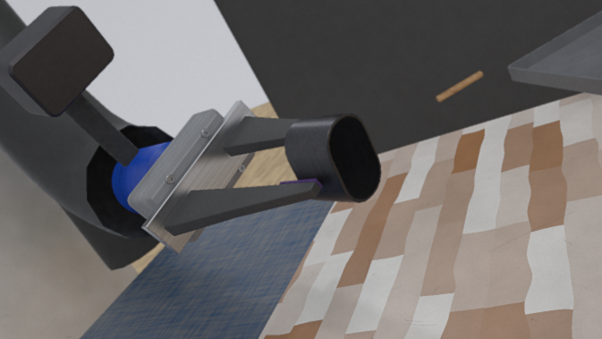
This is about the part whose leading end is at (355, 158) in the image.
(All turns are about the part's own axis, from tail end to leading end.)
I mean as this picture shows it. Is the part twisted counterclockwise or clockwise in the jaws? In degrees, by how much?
clockwise, 15°

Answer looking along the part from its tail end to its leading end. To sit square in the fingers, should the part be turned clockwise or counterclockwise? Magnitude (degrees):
clockwise, 15°

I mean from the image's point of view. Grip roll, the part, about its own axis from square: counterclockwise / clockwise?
clockwise
